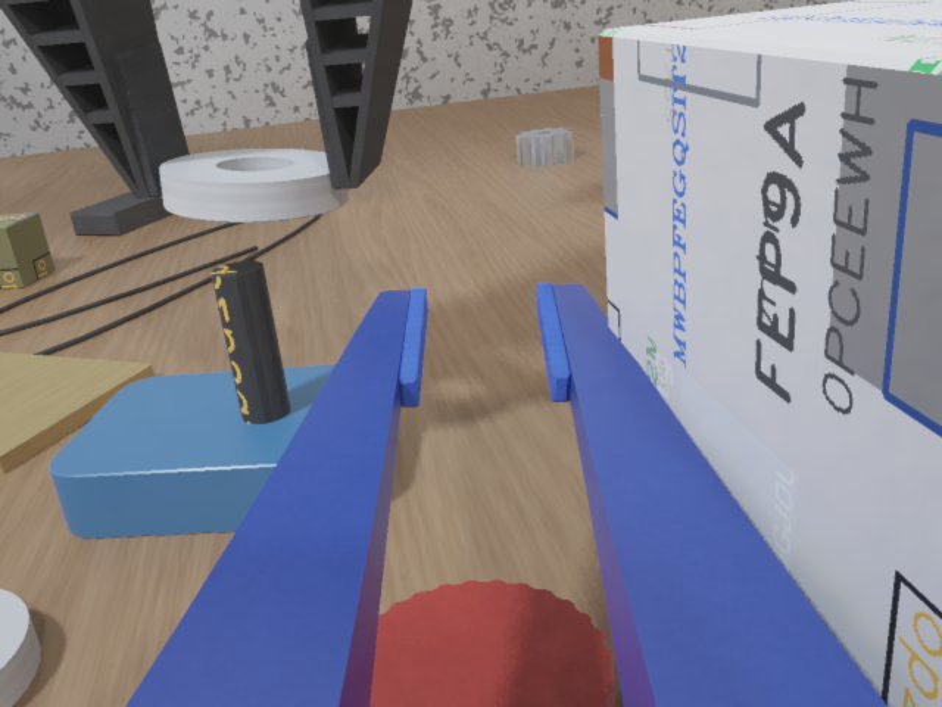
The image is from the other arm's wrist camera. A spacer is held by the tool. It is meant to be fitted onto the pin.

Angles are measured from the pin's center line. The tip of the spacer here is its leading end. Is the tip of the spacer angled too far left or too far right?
Too far left
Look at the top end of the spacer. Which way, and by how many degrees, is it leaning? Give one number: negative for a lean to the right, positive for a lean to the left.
-6°
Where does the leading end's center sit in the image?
[258, 200]
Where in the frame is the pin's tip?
[237, 268]
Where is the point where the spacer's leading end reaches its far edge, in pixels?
[253, 182]
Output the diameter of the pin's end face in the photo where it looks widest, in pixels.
53 px
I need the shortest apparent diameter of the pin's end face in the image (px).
14 px
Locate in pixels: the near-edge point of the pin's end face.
[238, 275]
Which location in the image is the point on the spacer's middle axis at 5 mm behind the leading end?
[256, 176]
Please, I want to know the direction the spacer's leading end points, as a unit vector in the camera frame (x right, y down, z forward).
[-0.01, 0.92, 0.39]
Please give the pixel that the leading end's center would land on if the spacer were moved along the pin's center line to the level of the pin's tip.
[270, 263]
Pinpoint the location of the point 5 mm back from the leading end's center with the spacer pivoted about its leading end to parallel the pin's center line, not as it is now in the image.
[254, 177]
